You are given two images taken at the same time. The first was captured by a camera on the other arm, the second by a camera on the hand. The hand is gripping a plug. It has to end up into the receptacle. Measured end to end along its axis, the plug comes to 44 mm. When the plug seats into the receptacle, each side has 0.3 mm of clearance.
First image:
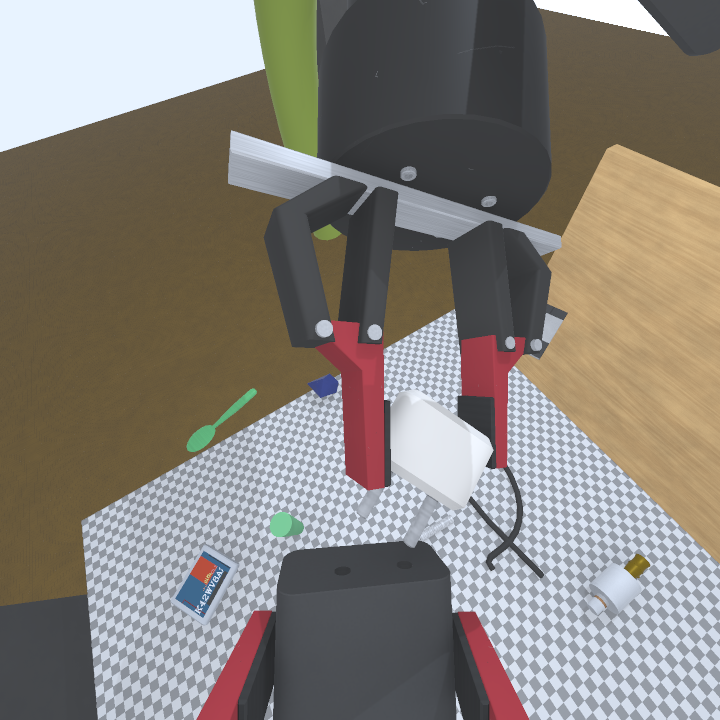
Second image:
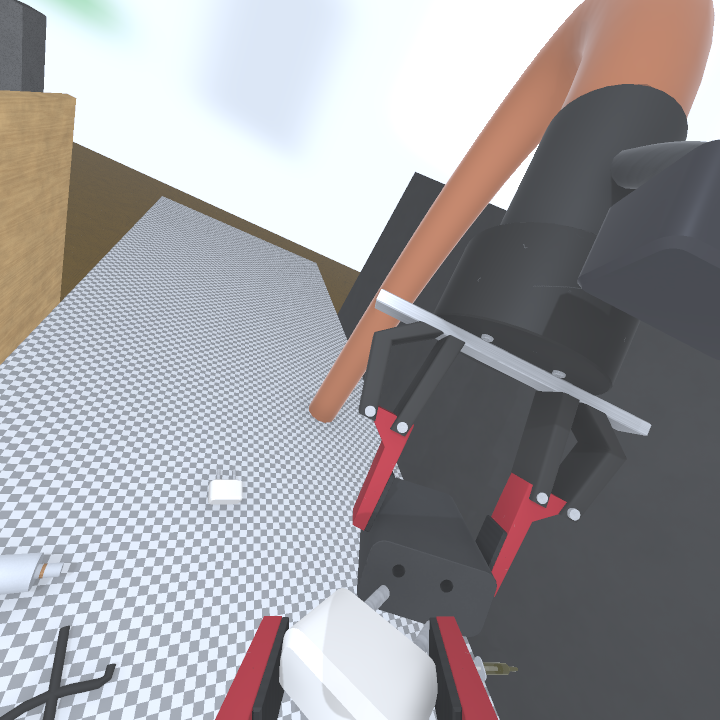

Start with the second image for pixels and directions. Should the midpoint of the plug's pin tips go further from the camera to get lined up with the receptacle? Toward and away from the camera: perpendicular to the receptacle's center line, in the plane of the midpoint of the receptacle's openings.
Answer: no
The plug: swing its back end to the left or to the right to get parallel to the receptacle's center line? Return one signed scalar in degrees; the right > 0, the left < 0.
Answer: 30
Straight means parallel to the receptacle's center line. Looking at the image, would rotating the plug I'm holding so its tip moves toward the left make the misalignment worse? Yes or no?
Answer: No
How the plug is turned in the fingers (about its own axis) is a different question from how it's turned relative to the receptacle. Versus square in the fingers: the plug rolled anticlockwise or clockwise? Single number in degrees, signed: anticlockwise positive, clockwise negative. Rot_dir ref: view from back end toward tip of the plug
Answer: -17
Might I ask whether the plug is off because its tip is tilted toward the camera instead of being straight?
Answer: No
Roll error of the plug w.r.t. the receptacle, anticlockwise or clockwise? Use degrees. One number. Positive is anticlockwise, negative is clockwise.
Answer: 3
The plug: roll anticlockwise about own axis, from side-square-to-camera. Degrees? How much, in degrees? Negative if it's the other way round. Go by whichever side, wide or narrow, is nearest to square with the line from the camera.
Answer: 19
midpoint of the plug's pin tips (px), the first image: (384, 530)
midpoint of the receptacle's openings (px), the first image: (374, 567)
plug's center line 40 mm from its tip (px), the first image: (443, 425)
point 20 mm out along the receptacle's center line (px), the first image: (373, 498)
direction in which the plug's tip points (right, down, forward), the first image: [-0.53, 0.82, -0.23]
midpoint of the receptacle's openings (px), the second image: (422, 578)
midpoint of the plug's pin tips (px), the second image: (407, 608)
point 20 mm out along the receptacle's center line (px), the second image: (433, 626)
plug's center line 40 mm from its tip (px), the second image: (336, 697)
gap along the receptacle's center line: 8 mm
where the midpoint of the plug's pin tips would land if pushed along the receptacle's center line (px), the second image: (405, 590)
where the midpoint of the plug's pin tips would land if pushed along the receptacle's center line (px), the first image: (385, 556)
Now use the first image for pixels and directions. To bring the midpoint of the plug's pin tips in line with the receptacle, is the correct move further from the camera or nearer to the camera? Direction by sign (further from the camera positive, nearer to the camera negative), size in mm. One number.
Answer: -7
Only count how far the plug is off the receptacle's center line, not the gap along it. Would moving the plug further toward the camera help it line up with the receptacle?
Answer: Yes
